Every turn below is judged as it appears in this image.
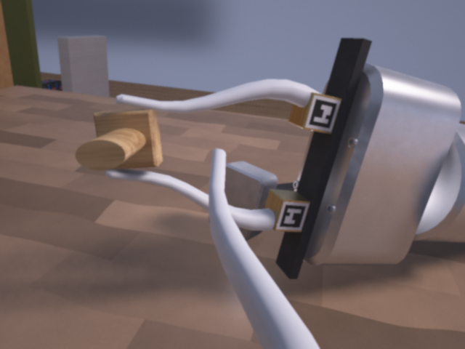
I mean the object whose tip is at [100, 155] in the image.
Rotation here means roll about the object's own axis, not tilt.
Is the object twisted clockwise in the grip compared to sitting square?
No
